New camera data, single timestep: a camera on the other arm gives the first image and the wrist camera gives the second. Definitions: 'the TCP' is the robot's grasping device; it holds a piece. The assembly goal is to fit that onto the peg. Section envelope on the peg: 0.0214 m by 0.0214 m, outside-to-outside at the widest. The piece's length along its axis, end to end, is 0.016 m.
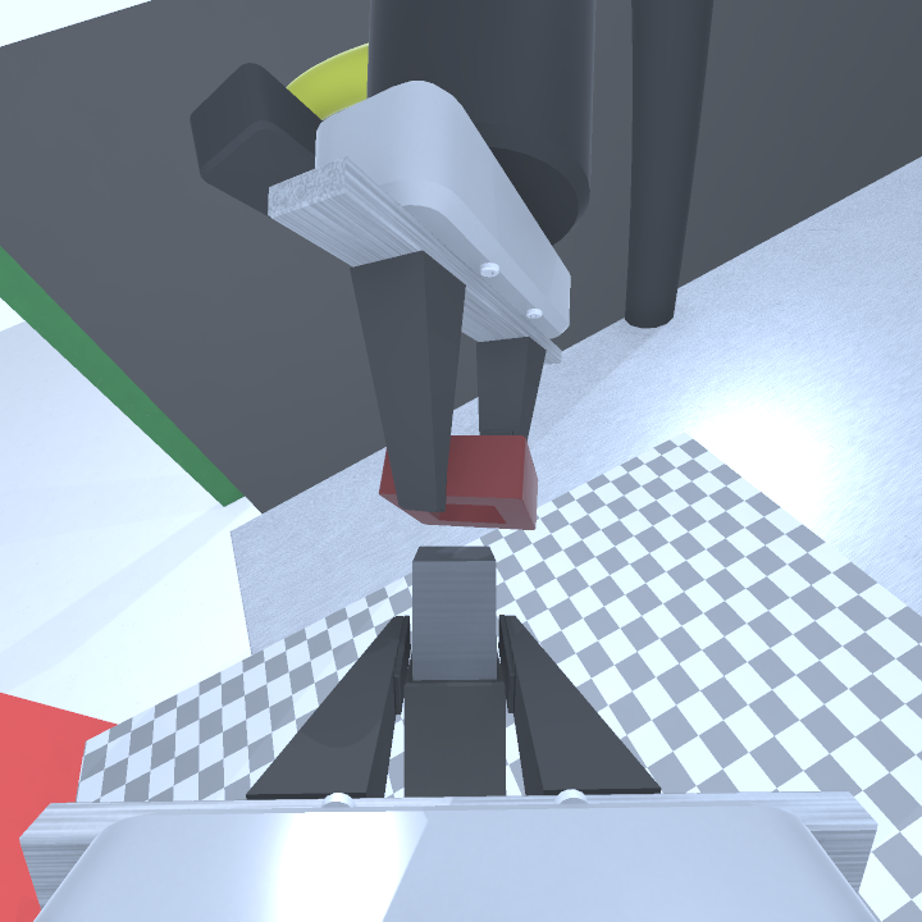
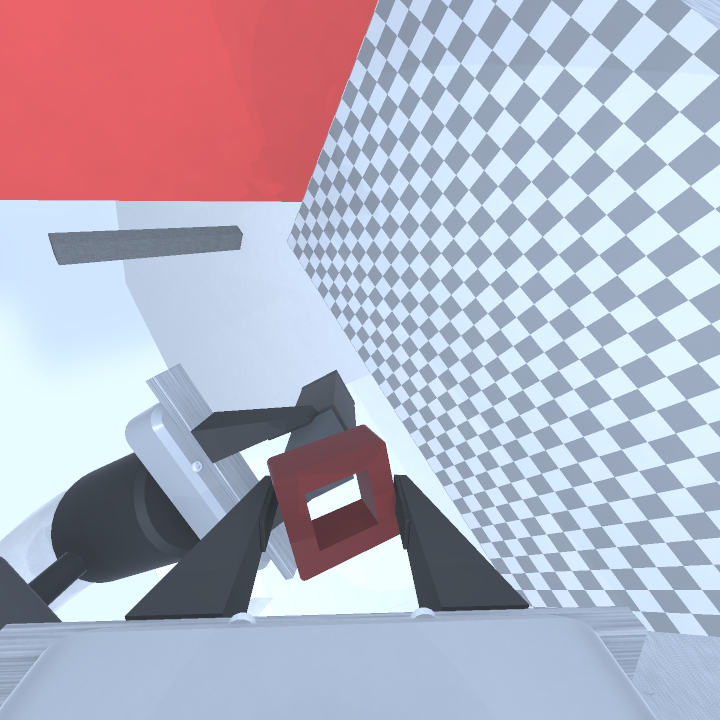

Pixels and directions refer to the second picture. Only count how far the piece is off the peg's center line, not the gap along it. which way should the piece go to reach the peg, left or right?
left
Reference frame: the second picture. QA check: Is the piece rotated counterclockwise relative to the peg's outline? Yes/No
No
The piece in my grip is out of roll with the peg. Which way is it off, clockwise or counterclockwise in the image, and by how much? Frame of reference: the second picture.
Clockwise, by 16.3°.
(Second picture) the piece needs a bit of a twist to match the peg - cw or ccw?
ccw
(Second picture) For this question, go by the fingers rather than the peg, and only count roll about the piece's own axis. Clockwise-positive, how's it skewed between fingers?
-13.5°
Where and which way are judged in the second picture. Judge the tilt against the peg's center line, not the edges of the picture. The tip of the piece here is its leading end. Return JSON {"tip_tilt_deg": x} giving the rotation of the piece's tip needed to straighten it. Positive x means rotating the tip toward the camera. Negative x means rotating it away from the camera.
{"tip_tilt_deg": 5.2}
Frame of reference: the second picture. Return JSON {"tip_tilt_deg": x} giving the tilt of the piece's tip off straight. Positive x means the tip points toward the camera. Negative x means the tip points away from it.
{"tip_tilt_deg": -5.2}
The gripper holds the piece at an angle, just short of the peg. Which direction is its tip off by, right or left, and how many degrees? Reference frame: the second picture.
Left, 18.8 degrees
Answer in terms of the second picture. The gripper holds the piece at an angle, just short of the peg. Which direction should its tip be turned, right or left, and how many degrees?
Right, 18.8 degrees
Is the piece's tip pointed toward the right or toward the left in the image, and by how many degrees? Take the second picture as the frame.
Toward the left, 18.8°
